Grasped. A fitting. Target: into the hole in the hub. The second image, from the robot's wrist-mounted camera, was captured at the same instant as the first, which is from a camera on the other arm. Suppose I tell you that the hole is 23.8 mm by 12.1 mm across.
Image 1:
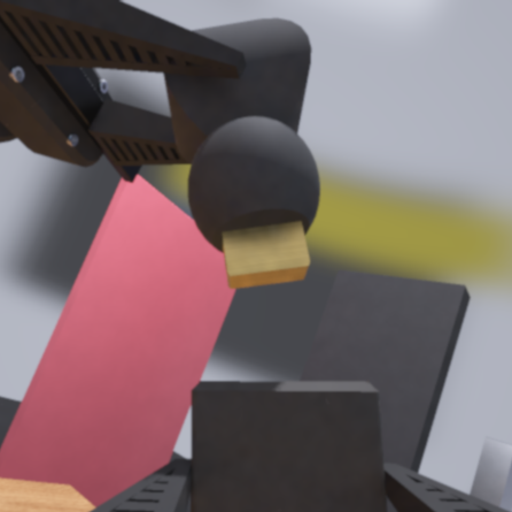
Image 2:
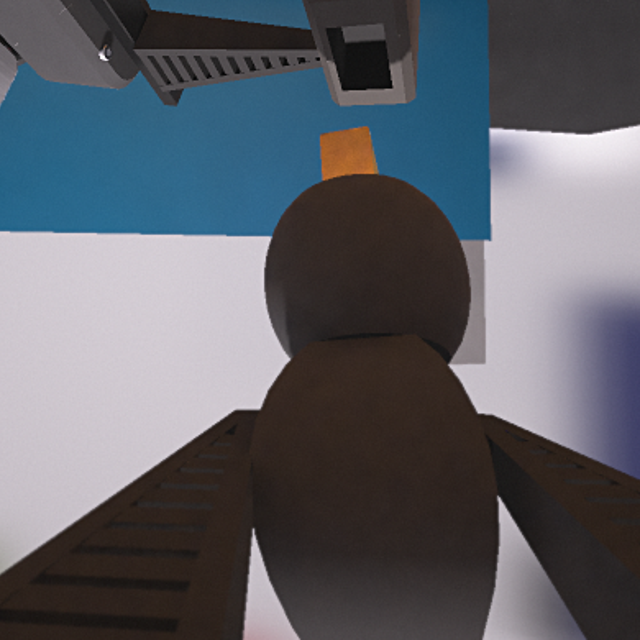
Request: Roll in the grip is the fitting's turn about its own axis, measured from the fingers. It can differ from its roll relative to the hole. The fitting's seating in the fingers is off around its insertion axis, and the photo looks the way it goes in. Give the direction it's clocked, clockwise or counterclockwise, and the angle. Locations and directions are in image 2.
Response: counterclockwise, 13°

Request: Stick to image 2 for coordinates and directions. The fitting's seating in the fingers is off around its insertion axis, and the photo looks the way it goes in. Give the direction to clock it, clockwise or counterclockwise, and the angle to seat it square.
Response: clockwise, 13°

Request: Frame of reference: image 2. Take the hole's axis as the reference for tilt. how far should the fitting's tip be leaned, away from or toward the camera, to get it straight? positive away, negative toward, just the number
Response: -9°

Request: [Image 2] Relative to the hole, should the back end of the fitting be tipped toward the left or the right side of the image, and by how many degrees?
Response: Toward the left side, 8 degrees

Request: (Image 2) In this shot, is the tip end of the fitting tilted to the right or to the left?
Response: It's tilted to the left.

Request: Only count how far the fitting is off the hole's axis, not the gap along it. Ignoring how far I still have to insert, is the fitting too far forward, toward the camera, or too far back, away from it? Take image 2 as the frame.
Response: It's too far forward.
